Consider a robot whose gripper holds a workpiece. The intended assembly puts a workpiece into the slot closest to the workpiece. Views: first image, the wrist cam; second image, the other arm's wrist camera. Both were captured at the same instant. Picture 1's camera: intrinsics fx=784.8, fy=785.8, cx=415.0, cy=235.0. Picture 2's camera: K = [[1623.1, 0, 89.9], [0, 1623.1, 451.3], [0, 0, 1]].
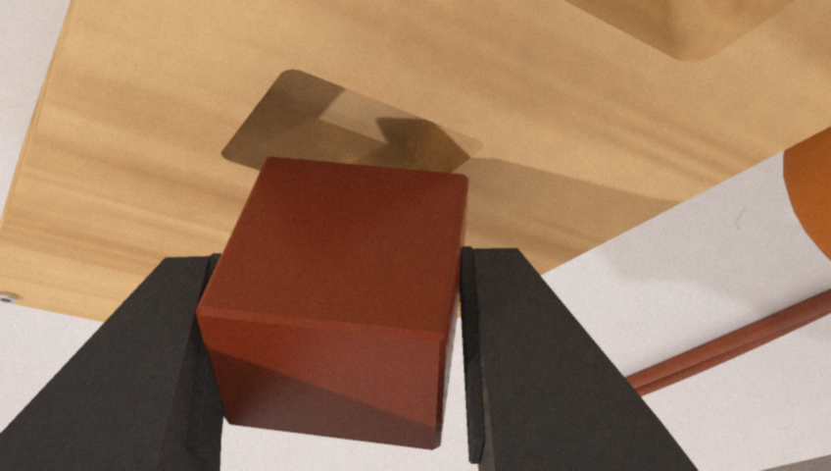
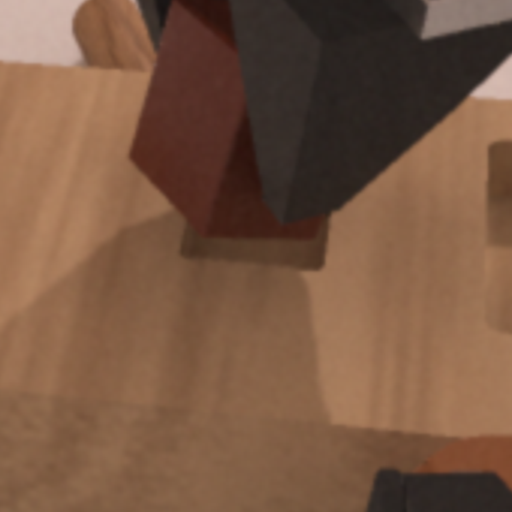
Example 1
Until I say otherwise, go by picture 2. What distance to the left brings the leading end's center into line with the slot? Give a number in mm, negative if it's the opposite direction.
-7.5
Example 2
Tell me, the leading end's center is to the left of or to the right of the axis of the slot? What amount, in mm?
Left, 7.5 mm
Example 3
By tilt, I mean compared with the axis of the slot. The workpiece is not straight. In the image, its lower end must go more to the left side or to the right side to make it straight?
right
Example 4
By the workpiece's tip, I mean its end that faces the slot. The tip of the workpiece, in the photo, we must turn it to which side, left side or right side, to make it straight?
right
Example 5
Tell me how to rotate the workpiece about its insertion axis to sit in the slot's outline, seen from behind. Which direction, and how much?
Clockwise, 33 degrees
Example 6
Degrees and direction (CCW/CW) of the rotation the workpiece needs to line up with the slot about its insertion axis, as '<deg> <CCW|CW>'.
33 CW
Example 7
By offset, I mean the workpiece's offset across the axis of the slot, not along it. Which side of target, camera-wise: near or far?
Near.
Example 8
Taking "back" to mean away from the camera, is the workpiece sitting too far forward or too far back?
too far forward
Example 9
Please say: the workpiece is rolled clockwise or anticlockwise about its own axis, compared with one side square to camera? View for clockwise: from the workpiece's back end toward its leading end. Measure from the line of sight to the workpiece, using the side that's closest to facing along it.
Anticlockwise
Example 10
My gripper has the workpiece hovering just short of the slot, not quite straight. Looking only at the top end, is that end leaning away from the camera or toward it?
Away from the camera.
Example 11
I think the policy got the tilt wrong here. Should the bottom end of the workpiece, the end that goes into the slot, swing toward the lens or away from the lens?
away
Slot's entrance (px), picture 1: (350, 150)
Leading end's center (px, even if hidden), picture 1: (368, 223)
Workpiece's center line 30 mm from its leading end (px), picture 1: (327, 376)
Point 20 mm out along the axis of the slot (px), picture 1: (342, 271)
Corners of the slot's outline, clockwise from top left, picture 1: (287, 65), (488, 143), (397, 214), (217, 157)
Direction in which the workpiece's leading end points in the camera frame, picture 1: [0.14, -0.67, 0.73]
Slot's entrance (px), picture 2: (259, 209)
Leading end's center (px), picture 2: (219, 199)
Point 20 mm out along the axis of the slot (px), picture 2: (265, 120)
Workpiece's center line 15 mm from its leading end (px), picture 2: (244, 123)
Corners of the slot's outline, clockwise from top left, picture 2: (201, 150), (337, 162), (323, 272), (177, 259)
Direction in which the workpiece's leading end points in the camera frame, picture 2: [-0.25, 0.81, 0.53]
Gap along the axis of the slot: 7.3 mm
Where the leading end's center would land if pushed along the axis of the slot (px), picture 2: (218, 231)
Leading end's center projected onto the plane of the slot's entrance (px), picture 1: (370, 184)
